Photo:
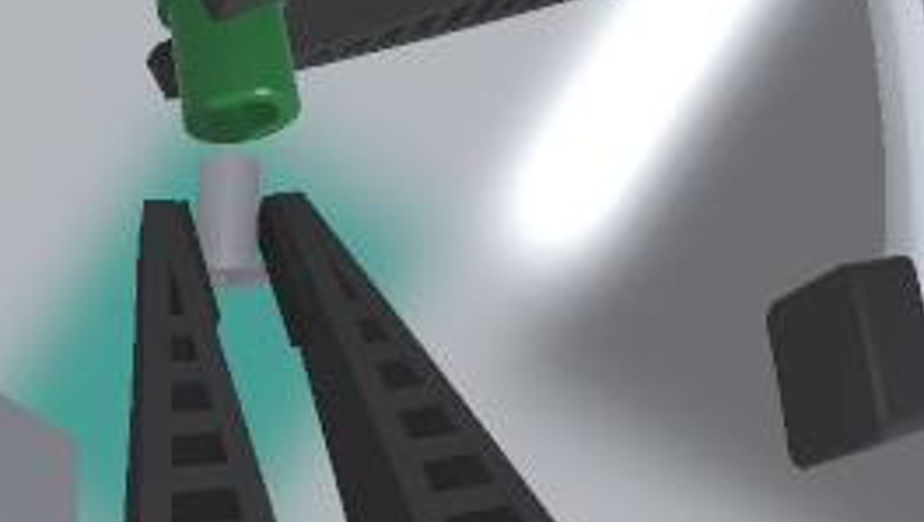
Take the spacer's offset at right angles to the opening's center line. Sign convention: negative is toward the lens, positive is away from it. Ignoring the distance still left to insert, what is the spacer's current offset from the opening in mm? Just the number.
4

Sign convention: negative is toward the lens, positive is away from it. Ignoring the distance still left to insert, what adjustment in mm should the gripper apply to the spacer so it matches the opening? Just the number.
-4

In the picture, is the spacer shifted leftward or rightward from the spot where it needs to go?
It's shifted leftward.

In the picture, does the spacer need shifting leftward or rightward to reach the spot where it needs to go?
It needs shifting rightward.

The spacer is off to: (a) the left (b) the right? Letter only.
a

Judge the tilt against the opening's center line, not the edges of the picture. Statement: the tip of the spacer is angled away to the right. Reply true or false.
true
